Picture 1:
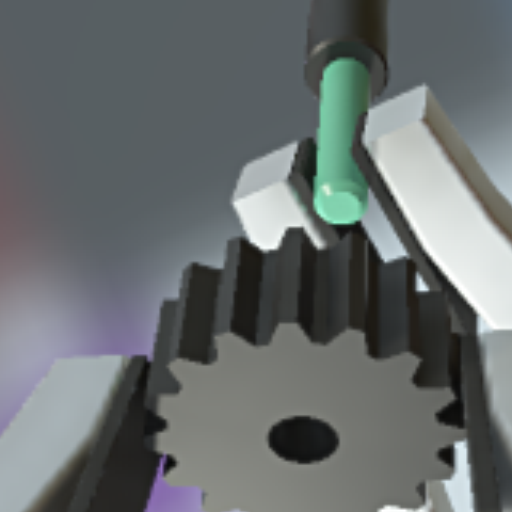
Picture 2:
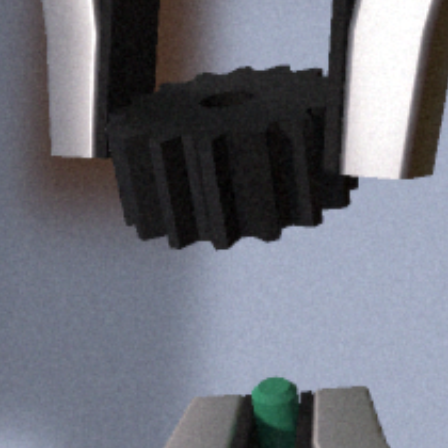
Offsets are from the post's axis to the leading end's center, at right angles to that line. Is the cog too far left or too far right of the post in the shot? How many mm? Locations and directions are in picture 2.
Left, 1.1 mm
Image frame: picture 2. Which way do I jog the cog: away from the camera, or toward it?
toward
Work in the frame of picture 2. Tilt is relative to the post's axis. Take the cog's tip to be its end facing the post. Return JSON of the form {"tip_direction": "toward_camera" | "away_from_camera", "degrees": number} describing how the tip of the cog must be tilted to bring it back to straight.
{"tip_direction": "toward_camera", "degrees": 2.2}
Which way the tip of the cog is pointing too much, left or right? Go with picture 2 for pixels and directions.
It points too much to the right.
